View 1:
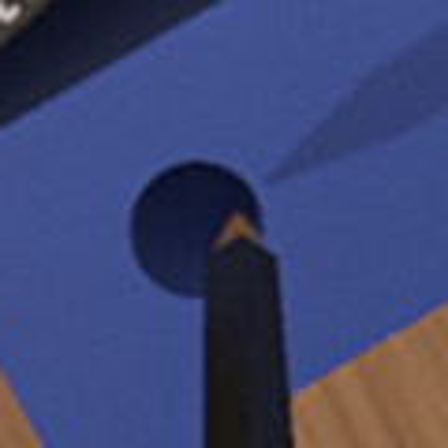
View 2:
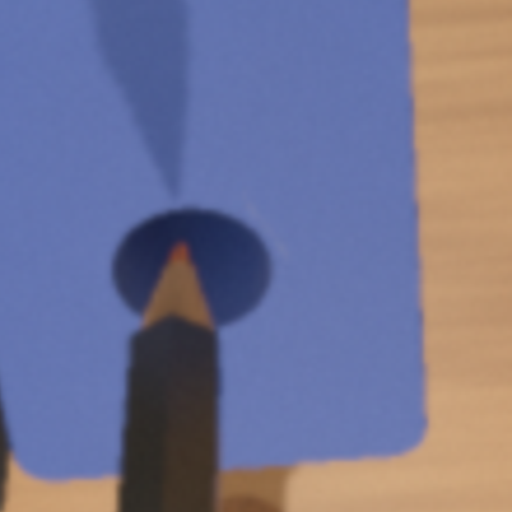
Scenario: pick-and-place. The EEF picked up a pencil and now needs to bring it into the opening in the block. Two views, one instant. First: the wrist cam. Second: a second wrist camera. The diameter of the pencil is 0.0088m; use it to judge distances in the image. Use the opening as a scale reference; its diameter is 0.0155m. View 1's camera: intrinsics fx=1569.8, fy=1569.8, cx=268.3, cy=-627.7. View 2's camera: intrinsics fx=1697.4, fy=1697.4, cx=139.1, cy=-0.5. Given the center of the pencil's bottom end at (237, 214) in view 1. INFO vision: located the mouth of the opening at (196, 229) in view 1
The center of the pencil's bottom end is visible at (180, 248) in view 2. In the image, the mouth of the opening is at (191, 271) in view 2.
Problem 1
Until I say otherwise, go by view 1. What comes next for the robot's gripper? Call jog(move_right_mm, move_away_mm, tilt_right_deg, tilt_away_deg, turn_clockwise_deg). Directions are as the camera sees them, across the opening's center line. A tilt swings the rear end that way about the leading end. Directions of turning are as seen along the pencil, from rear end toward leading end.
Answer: jog(-4.6, 3.4, -1, 2, 0)
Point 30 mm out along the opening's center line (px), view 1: (188, 388)
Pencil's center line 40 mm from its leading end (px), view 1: (246, 422)
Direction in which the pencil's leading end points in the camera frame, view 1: [-0.04, 0.08, 1.00]
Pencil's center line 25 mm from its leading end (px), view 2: (172, 441)
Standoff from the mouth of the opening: 3.3 mm
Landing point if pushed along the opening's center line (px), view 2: (180, 225)
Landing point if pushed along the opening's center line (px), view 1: (237, 200)
